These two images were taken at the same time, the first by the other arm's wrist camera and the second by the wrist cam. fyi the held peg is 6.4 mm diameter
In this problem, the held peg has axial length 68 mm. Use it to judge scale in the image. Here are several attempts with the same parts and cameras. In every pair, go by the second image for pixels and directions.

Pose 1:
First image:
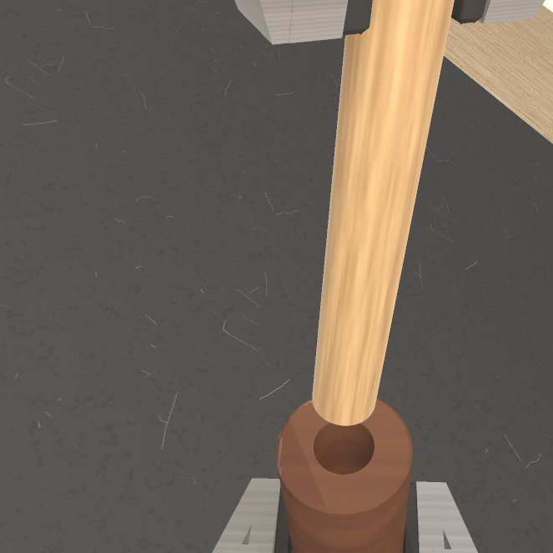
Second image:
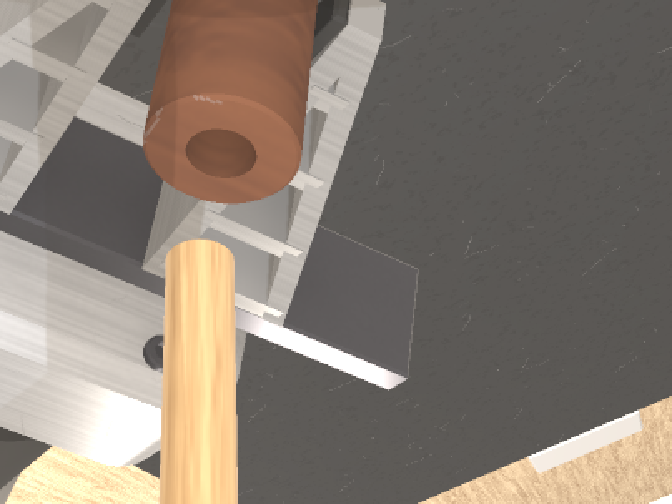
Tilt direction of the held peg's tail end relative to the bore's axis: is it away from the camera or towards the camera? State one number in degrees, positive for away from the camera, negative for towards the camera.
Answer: -1

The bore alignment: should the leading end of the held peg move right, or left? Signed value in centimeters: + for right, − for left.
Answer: 0.05
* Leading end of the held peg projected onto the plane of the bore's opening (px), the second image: [214, 165]
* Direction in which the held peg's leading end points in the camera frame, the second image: [0.00, -0.76, 0.65]

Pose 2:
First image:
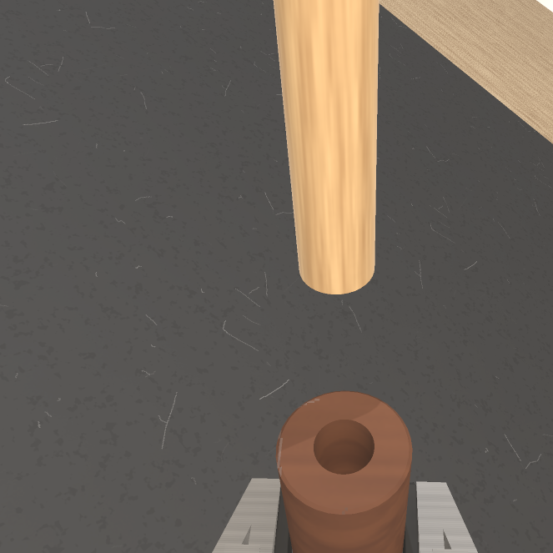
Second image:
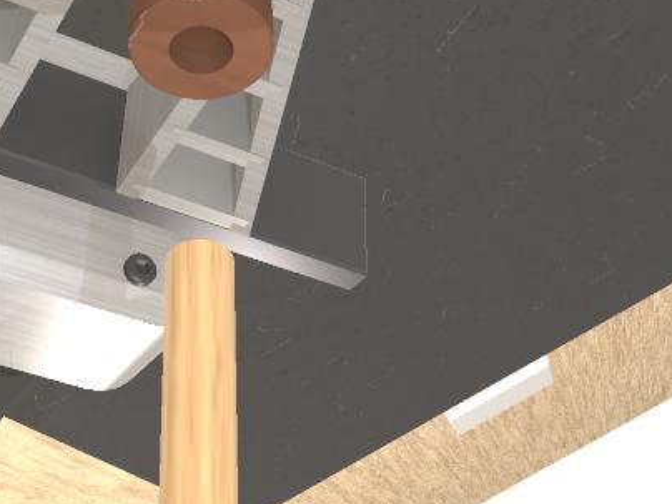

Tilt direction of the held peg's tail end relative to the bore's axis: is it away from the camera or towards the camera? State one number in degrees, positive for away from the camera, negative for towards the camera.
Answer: 0

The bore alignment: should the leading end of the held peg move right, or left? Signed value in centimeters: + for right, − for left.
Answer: 0.00
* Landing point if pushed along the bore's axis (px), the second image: [201, 50]
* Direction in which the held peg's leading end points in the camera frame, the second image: [0.00, -0.76, 0.65]

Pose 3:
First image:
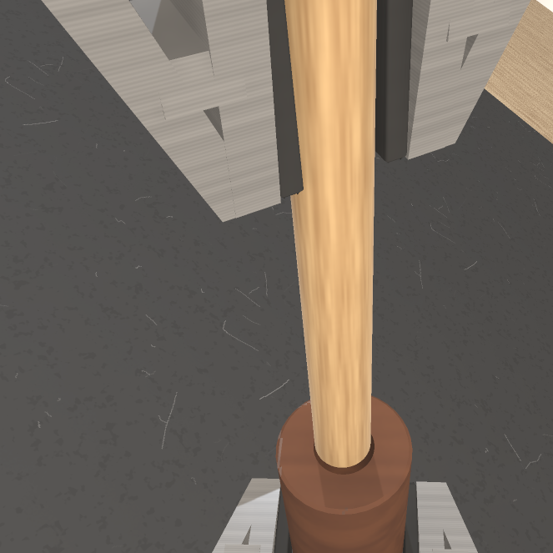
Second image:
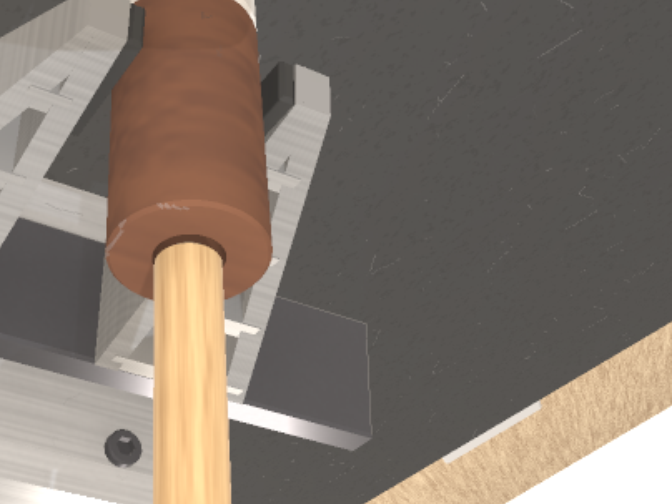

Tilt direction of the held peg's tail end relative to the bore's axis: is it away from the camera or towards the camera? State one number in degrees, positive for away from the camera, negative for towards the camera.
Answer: 0

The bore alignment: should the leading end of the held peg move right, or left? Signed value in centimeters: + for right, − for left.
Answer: 0.01
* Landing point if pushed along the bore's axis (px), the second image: [188, 257]
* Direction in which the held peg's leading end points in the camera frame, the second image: [-0.02, -0.75, 0.66]

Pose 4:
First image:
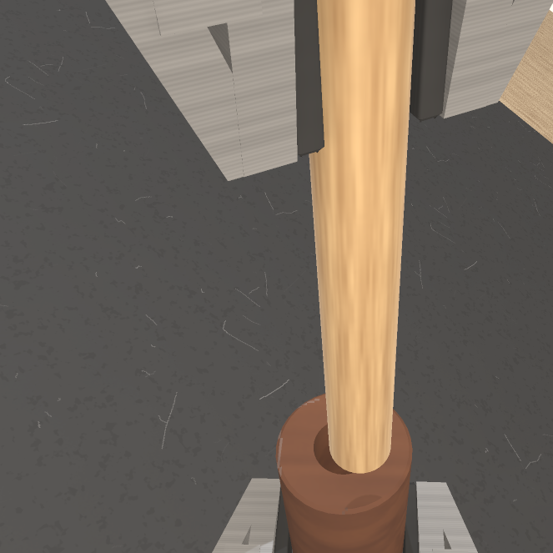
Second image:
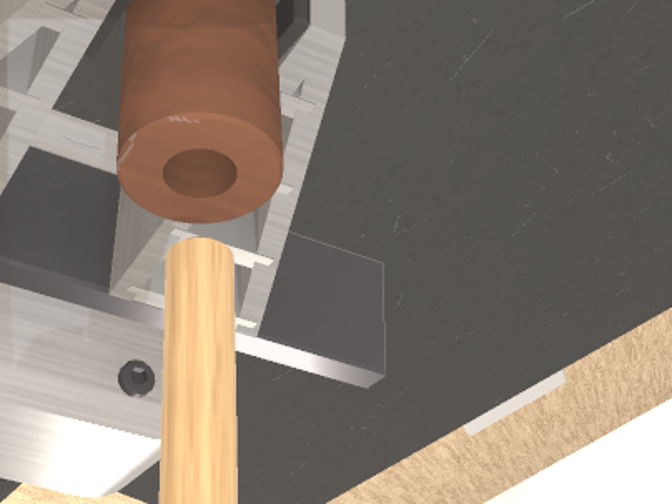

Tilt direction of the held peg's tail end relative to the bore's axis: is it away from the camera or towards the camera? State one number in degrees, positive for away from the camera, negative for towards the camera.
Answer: 0

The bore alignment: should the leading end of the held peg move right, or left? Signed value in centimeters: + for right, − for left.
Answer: 0.00
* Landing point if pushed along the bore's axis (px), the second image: [200, 203]
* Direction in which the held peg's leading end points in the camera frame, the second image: [0.00, -0.77, 0.64]

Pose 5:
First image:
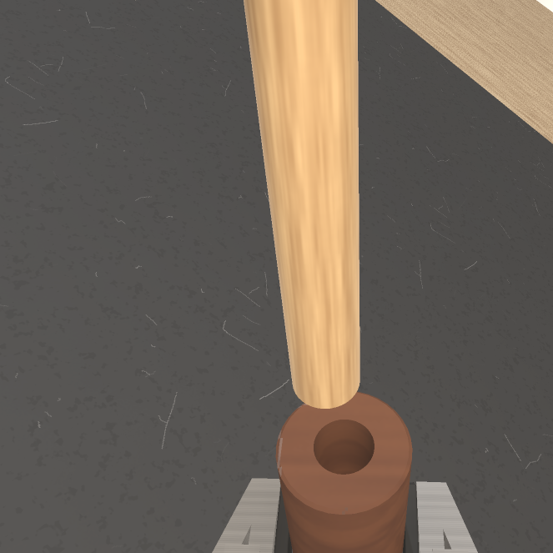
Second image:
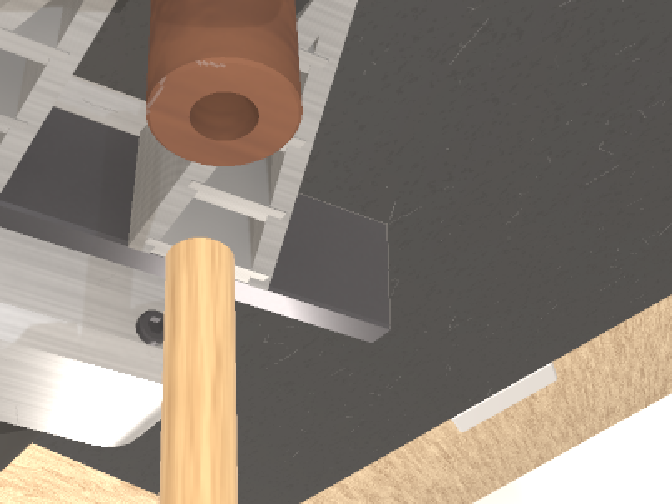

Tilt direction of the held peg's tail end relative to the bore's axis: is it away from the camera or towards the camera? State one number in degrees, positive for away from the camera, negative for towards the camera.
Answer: 0

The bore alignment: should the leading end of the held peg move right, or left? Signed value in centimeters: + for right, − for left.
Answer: 0.24
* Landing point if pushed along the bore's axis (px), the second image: [200, 129]
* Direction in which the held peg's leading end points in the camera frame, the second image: [0.00, -0.77, 0.64]
